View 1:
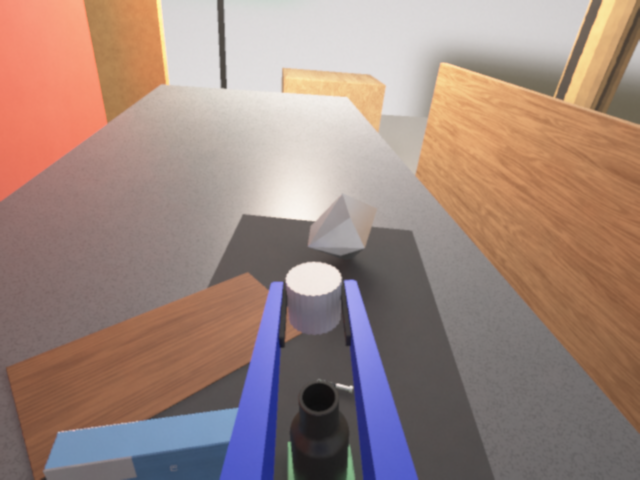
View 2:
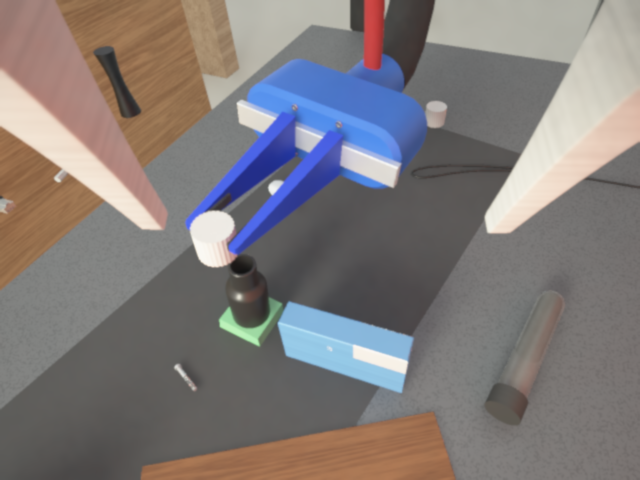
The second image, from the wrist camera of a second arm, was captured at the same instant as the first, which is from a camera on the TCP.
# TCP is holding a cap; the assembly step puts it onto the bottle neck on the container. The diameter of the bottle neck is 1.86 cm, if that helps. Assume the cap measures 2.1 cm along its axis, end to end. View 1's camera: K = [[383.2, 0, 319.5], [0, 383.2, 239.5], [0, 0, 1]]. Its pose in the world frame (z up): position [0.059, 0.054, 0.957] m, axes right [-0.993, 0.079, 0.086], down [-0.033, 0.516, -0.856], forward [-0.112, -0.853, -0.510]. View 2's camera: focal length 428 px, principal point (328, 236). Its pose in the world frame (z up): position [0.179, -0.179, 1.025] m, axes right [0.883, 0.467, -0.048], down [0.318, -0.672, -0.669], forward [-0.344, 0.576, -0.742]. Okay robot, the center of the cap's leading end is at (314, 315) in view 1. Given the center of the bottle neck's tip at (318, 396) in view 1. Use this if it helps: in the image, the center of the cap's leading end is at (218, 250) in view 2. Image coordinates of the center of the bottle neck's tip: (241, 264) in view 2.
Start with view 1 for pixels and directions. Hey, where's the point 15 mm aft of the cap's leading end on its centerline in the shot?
(313, 289)
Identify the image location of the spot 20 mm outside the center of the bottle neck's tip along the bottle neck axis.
(318, 366)
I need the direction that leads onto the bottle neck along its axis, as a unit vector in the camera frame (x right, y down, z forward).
[0.01, 0.86, 0.52]
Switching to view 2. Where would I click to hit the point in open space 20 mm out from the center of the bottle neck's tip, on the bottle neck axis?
(238, 246)
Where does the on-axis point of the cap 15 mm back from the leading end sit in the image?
(214, 233)
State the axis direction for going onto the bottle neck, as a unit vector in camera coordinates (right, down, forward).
[-0.04, 0.63, 0.77]
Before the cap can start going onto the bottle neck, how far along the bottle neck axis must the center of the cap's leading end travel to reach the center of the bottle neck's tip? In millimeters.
33.9 mm
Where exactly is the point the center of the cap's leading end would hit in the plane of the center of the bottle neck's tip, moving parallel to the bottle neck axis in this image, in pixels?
(227, 283)
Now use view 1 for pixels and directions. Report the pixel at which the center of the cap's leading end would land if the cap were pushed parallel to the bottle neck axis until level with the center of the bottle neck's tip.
(315, 368)
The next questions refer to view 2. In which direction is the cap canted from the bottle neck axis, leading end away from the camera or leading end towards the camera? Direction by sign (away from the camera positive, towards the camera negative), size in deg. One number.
0
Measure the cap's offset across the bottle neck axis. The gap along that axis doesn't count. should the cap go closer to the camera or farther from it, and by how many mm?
farther from the camera, 11.3 mm
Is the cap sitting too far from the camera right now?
No
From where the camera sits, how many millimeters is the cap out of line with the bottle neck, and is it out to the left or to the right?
11.5 mm, to the left
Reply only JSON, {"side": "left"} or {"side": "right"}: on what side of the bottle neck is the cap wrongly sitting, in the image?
{"side": "left"}
